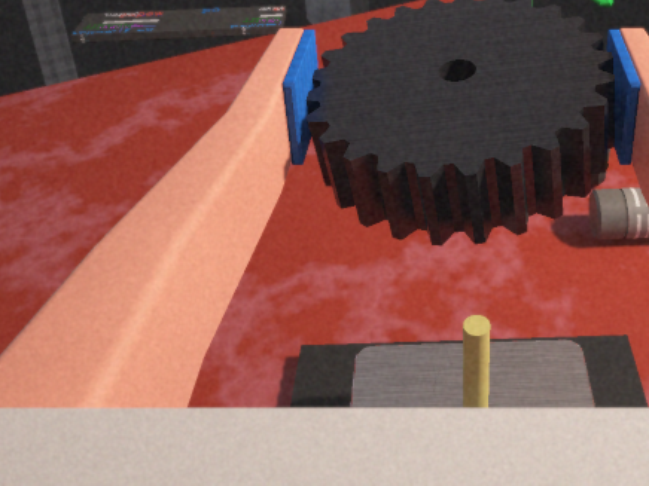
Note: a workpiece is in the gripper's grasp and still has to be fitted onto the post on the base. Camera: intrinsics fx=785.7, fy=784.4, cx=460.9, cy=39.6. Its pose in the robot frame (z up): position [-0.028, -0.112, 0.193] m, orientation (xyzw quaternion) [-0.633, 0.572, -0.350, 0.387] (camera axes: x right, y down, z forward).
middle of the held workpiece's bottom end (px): x=465, y=134
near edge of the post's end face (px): x=476, y=335
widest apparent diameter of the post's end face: 27 px
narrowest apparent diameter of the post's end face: 21 px
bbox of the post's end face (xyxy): [463, 314, 490, 335]
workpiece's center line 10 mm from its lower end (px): x=459, y=85
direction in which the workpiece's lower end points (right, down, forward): [0.11, 0.84, 0.54]
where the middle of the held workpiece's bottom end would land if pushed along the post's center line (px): x=465, y=337
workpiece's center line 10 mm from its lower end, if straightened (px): x=466, y=82
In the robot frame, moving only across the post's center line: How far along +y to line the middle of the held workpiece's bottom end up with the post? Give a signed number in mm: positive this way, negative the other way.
-1.9
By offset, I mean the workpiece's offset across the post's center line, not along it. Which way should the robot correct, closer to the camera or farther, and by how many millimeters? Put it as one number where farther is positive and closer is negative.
+3.1 mm
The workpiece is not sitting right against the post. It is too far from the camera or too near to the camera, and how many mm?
Too near to the camera, by 3.1 mm.
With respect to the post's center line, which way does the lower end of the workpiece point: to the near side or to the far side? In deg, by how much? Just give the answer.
6° to the far side
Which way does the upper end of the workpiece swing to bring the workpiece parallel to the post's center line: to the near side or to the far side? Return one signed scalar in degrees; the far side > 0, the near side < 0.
6
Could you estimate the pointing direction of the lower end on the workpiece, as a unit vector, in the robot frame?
[0.11, -0.10, -0.99]
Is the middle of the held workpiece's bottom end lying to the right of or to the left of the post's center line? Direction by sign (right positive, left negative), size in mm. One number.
-2.2
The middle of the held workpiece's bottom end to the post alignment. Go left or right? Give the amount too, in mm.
2.2 mm right
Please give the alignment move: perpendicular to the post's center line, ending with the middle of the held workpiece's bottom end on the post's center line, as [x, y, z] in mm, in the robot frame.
[3.3, -1.9, 0.0]
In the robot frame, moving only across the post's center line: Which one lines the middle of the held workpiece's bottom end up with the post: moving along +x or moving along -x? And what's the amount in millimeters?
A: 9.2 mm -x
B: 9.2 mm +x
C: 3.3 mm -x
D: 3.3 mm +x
D
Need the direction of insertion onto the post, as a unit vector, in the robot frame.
[0.00, 0.00, -1.00]
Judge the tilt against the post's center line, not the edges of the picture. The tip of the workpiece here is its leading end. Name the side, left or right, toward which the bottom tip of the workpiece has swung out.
right
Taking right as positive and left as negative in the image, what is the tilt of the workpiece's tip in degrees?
6°
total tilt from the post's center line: 8°
